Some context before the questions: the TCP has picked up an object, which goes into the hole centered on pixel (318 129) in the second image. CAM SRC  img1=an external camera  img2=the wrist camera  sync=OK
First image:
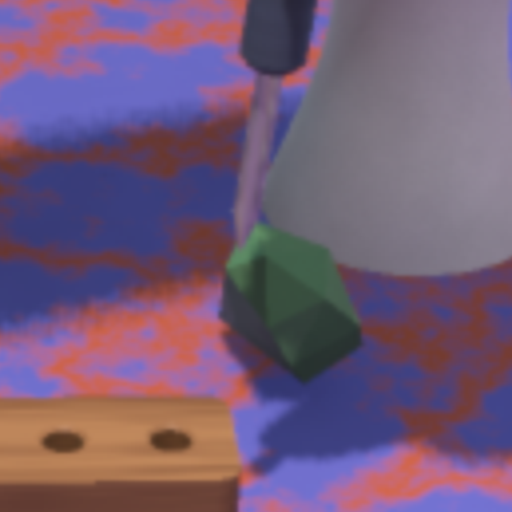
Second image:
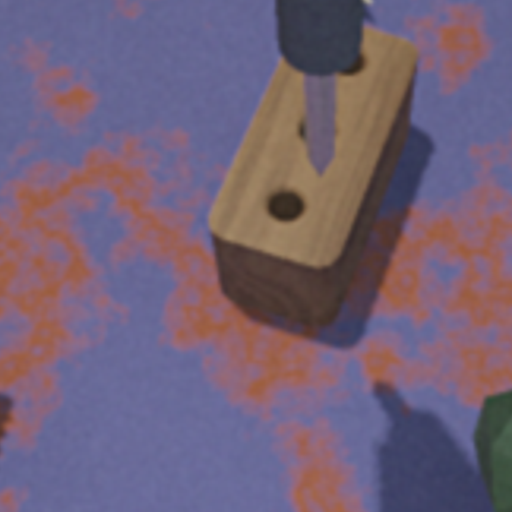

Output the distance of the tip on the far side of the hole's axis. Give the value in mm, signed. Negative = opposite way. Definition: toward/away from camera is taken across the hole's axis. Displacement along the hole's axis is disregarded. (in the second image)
-36
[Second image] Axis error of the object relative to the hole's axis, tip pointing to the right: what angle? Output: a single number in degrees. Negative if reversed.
0
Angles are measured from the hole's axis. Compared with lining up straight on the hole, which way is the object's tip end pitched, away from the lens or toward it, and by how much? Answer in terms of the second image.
Away from the lens, 6°
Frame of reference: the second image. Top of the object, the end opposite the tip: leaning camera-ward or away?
Camera-ward
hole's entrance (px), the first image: (63, 438)
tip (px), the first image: (240, 249)
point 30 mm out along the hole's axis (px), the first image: (67, 307)
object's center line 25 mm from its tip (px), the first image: (259, 133)
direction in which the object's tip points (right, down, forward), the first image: [-0.13, 0.86, 0.50]
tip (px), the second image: (320, 174)
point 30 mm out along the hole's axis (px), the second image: (318, 38)
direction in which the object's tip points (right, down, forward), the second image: [0.00, 0.29, 0.96]
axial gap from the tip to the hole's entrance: 35 mm
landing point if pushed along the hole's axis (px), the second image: (320, 269)
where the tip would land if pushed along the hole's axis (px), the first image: (229, 402)
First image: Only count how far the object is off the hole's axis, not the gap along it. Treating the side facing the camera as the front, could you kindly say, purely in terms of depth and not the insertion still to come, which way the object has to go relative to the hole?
Toward the front
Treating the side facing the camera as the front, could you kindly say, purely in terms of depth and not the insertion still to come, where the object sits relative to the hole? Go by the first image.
Behind it
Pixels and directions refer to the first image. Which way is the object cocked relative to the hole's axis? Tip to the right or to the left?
left
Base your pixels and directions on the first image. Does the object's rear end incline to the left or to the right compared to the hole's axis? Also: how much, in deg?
5 degrees right
